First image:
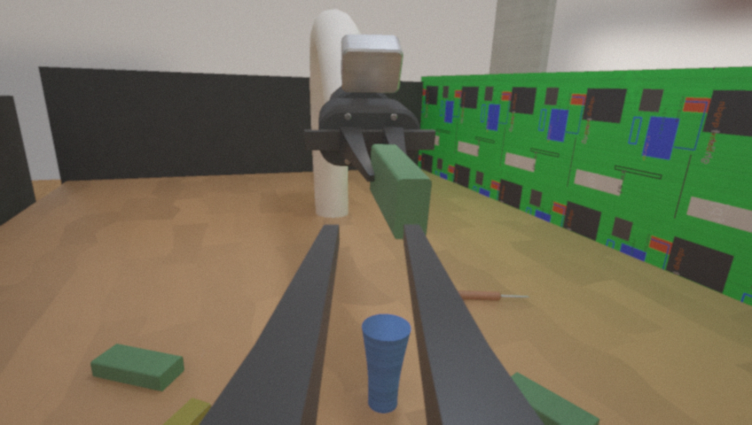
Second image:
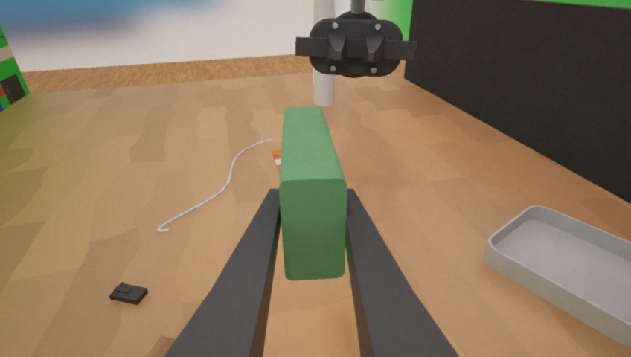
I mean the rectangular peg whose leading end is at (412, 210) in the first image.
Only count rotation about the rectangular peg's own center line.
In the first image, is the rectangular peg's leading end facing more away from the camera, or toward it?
Toward

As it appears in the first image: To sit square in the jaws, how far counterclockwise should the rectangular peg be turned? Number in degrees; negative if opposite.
1

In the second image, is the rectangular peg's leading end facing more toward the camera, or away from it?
Away
